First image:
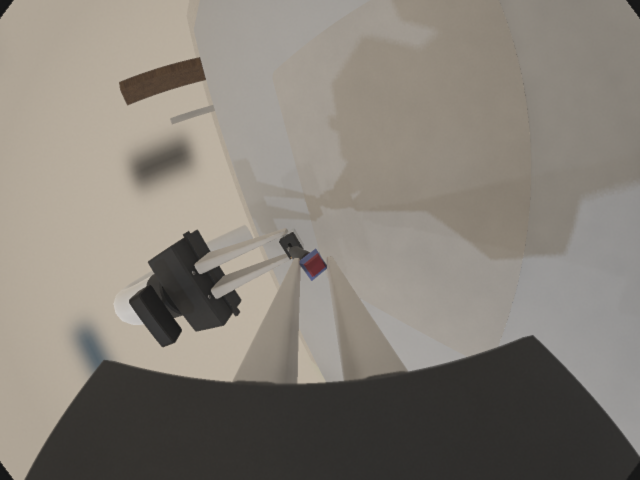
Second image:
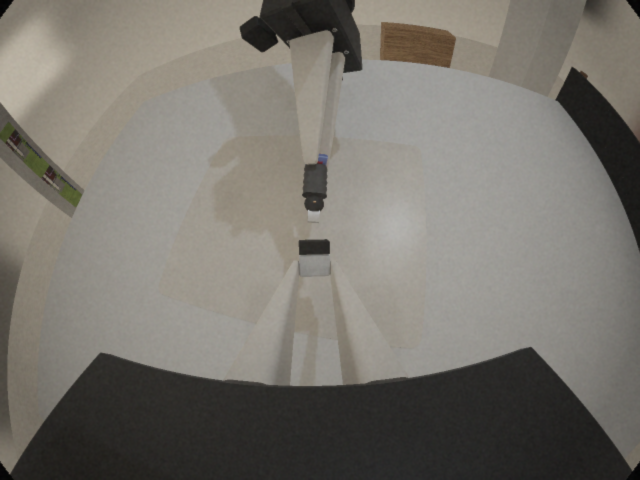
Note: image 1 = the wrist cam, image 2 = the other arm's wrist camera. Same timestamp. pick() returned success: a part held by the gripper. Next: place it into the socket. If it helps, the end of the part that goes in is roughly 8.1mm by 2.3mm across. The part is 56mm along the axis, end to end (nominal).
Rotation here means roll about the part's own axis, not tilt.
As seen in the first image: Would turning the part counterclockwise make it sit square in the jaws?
no
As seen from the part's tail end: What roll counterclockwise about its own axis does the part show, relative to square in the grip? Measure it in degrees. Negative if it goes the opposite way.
30.3
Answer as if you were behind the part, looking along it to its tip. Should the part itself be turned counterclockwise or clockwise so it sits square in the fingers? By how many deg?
clockwise, 30.3 degrees
